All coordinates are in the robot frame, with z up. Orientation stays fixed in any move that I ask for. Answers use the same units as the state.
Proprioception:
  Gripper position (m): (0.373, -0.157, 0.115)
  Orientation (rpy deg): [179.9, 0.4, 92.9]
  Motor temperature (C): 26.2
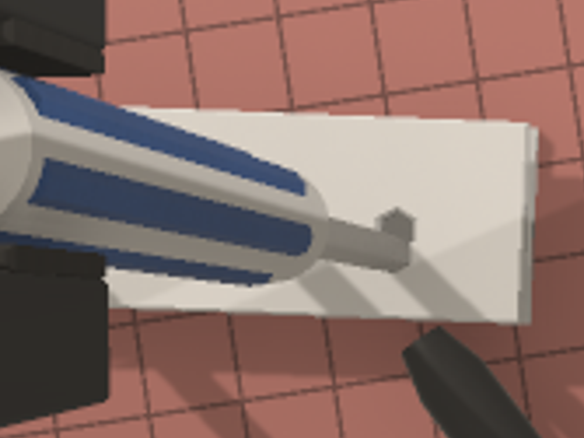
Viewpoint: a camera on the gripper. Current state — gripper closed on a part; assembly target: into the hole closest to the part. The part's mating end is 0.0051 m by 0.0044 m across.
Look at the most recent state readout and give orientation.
[179.9, 0.4, 92.9]

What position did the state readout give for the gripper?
(0.373, -0.157, 0.115)
